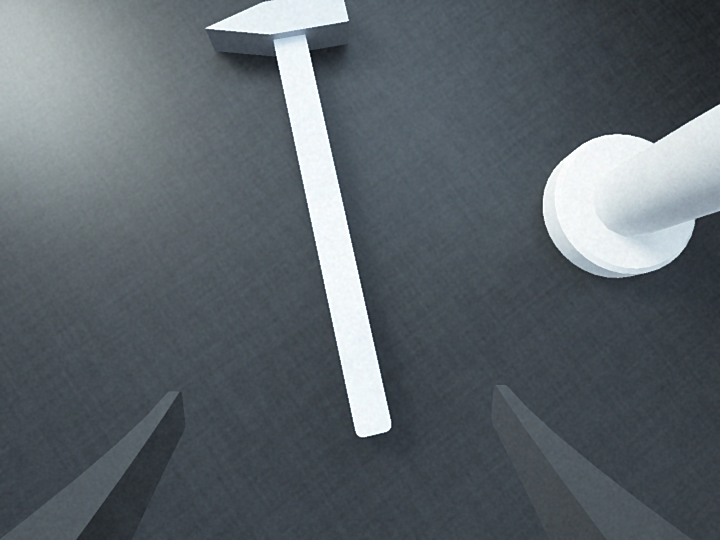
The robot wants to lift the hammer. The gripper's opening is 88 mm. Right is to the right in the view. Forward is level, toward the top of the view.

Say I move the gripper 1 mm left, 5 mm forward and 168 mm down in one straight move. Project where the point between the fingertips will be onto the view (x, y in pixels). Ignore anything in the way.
(339, 361)

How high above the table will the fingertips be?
-16 mm

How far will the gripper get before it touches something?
About 150 mm
